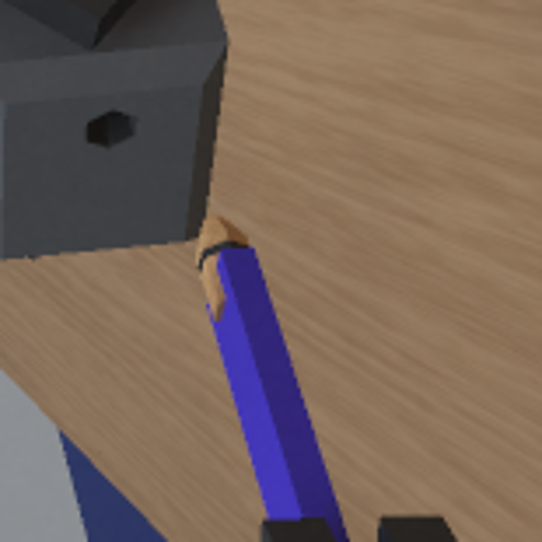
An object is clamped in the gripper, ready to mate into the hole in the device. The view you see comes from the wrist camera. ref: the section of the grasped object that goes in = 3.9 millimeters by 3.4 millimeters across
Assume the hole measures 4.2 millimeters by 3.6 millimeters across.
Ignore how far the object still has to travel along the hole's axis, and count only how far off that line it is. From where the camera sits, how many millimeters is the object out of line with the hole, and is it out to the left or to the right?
5.5 mm, to the right
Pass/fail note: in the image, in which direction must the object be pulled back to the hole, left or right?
Left
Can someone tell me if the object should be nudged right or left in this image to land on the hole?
It should be nudged left.
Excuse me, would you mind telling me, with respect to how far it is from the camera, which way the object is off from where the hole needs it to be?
Too near the camera
